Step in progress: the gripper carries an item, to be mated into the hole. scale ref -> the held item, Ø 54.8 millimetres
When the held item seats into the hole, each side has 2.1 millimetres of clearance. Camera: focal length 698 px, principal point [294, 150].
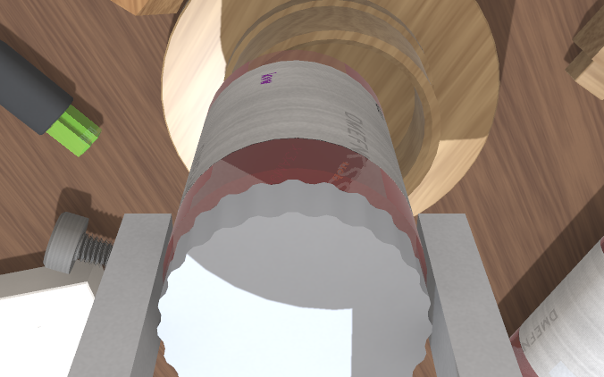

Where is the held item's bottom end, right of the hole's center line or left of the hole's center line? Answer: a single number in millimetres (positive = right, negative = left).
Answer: -10.9
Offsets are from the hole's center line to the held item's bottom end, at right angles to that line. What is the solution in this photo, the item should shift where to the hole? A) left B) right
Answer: B
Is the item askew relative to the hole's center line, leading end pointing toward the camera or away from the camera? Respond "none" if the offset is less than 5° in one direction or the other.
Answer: none
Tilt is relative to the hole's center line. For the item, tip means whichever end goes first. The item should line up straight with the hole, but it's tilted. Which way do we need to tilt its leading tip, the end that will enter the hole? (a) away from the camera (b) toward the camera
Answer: b
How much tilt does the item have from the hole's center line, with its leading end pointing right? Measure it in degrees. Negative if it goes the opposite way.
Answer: 0
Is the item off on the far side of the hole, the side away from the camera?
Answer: No
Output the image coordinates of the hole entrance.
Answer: [330, 135]
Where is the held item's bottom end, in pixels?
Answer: [295, 133]
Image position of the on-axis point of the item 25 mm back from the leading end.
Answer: [295, 171]
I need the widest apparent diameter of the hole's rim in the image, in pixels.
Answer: 189 px
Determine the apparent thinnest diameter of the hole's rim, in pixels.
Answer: 167 px
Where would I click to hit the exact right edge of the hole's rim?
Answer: [425, 130]
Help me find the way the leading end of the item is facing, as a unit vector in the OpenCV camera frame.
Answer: [0.00, -0.43, 0.90]
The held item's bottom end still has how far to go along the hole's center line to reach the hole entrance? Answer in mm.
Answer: 3.3 mm
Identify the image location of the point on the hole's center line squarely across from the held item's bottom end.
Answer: [331, 140]
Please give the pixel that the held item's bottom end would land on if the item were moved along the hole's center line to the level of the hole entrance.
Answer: [295, 129]
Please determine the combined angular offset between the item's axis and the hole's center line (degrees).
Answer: 3°
